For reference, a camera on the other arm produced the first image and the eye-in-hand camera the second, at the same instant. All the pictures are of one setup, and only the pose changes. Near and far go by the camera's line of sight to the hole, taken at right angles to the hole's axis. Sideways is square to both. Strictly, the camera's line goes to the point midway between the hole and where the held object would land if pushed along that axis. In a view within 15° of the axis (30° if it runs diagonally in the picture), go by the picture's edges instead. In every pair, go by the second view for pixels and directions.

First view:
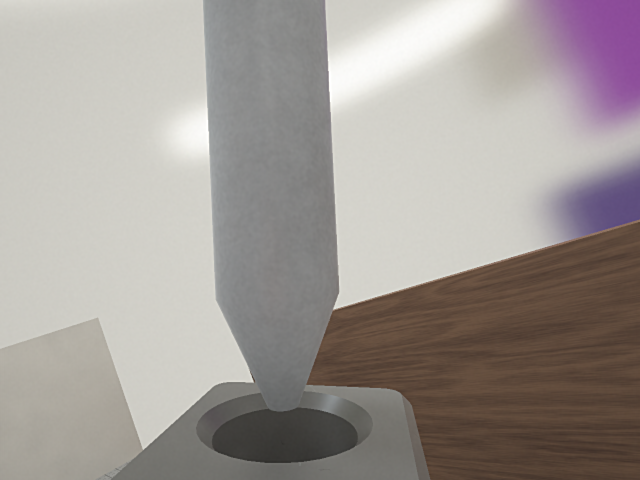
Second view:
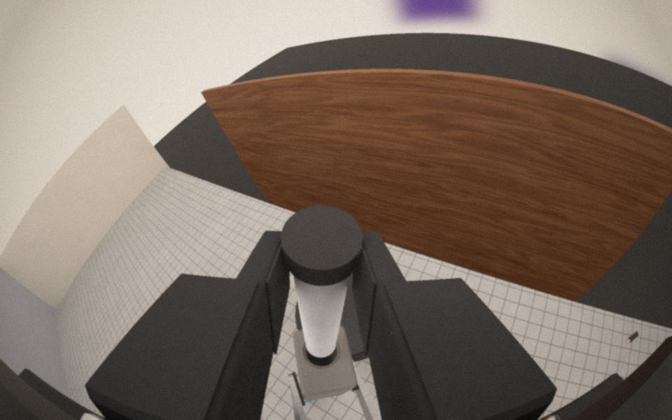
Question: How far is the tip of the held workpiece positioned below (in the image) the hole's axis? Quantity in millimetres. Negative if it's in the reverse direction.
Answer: -0.5

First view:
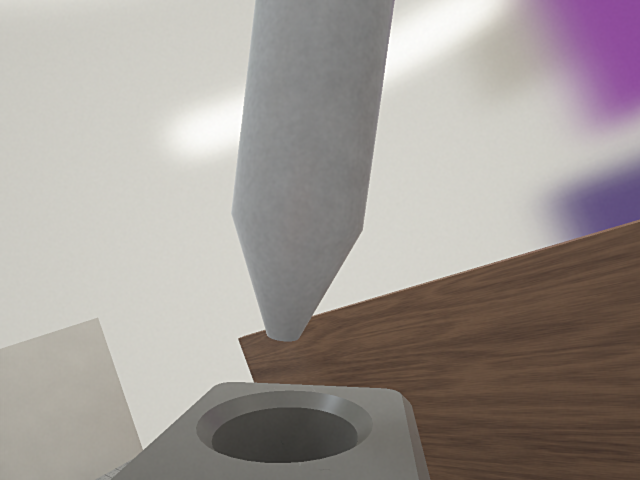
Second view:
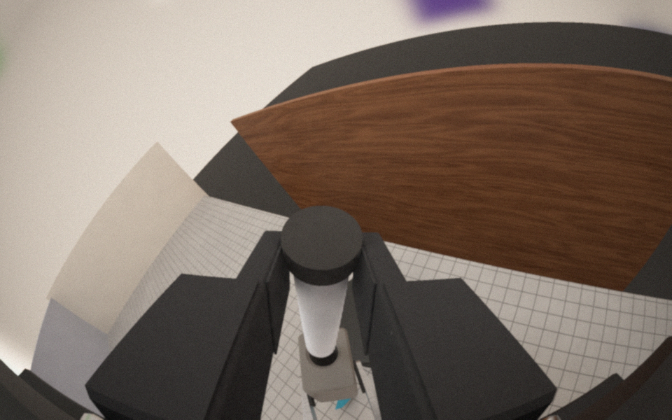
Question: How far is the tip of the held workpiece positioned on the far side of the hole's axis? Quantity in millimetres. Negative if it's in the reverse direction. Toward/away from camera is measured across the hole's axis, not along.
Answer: -1.7
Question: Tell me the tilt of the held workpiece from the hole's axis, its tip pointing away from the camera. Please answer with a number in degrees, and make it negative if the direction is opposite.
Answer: 6

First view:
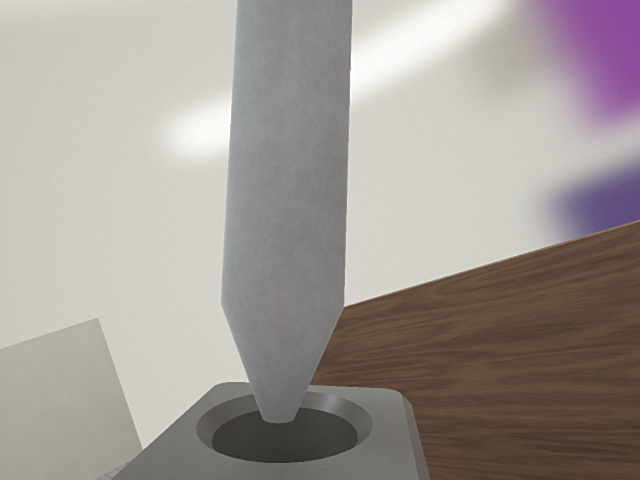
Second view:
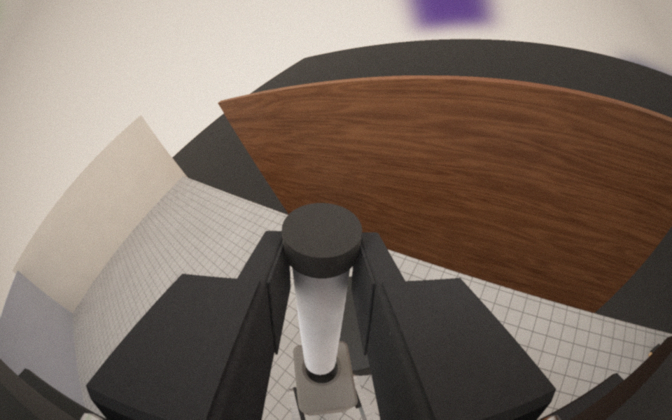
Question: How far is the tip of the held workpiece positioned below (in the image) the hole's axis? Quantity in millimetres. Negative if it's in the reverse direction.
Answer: 0.6
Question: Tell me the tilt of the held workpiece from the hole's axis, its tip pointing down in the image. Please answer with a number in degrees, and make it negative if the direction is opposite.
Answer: 5

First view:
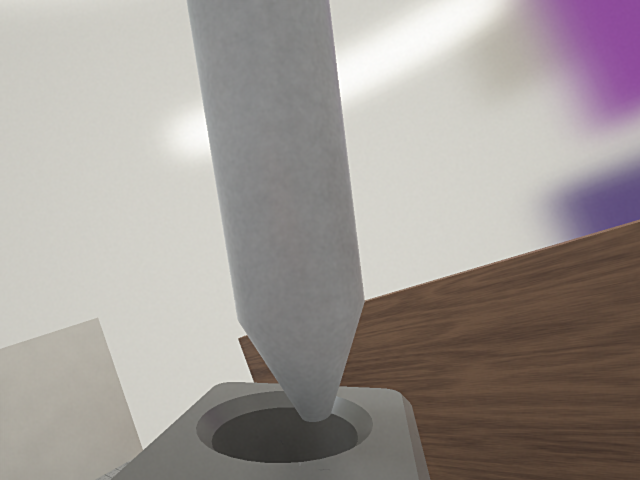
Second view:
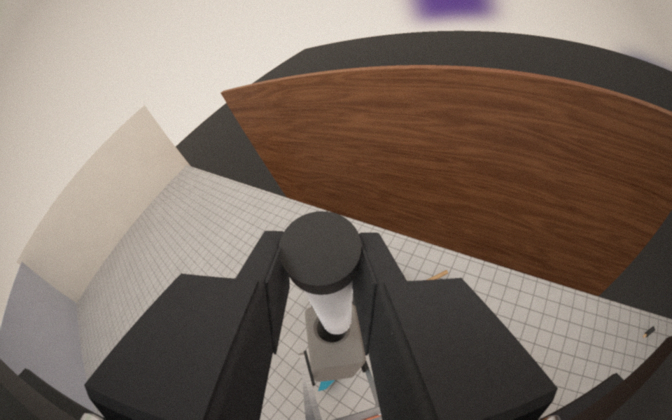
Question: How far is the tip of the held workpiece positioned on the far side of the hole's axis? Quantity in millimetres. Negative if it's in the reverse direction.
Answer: 2.4
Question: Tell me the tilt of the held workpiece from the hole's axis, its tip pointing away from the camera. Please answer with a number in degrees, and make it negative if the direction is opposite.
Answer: 10
